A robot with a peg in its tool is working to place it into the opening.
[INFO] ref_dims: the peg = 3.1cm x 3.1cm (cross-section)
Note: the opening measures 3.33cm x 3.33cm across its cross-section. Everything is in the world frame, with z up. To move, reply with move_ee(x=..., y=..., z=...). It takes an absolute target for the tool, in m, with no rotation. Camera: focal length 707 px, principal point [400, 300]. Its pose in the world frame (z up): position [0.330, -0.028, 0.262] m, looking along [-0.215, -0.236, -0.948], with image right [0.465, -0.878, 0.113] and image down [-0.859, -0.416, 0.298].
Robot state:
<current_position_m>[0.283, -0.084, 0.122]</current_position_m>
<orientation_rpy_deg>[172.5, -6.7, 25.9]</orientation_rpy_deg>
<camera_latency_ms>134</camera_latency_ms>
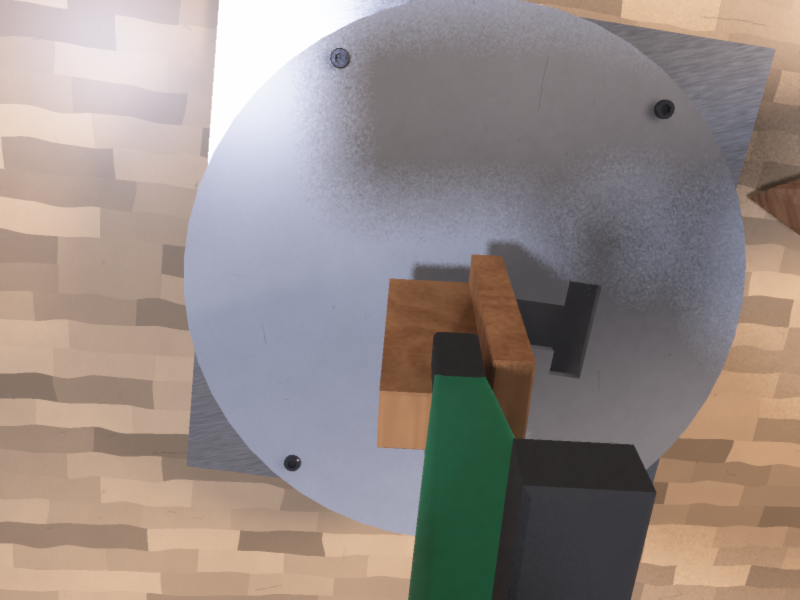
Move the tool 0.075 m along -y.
move_ee(x=0.283, y=-0.159, z=0.122)
